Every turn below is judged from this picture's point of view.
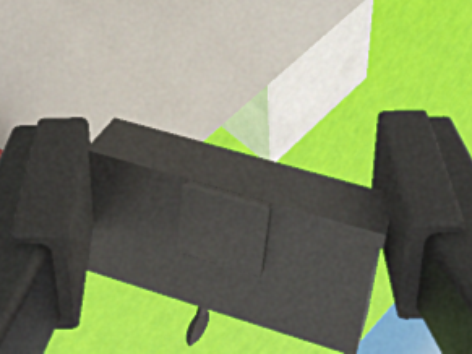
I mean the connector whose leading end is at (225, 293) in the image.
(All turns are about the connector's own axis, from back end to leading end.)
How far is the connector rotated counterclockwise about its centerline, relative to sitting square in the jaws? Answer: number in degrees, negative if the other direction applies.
-20

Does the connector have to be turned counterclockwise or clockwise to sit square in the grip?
Counterclockwise
